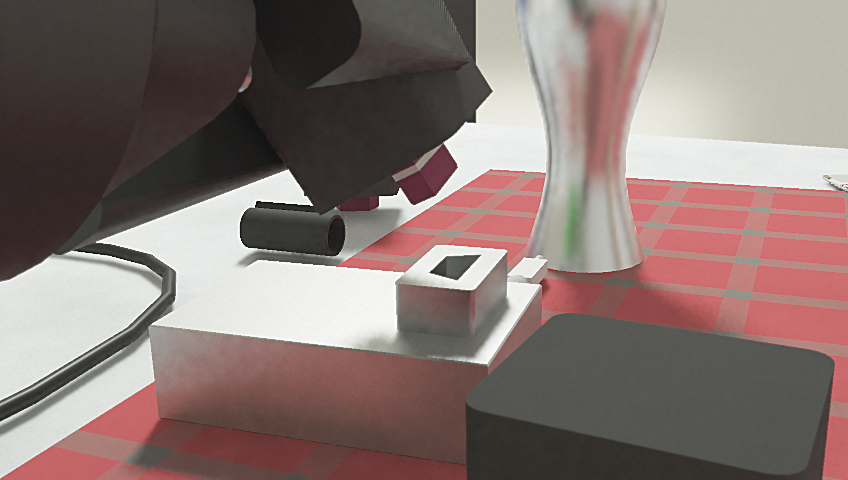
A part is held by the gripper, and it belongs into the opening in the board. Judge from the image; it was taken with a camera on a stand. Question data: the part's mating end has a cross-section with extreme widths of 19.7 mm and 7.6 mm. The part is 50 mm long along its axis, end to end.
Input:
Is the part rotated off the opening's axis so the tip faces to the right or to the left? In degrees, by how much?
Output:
Right, 32 degrees

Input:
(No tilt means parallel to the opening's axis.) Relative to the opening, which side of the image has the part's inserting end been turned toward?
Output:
Right

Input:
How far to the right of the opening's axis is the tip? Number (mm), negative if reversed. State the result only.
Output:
-4.1

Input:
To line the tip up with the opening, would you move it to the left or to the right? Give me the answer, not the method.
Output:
Right

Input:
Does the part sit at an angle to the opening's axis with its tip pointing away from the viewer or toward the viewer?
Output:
Toward

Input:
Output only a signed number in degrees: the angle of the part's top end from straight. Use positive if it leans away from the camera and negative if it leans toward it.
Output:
3

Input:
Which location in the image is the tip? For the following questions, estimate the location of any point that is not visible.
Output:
(434, 188)

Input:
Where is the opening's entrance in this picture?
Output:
(453, 265)

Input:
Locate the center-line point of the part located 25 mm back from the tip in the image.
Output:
(371, 93)

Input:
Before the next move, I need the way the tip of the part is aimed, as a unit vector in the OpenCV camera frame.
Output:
[0.55, 0.82, 0.18]

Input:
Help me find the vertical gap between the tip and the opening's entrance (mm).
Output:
18.9 mm

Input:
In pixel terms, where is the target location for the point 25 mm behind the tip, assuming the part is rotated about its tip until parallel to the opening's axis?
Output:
(432, 75)

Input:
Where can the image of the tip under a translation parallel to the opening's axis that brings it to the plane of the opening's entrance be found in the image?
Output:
(436, 269)
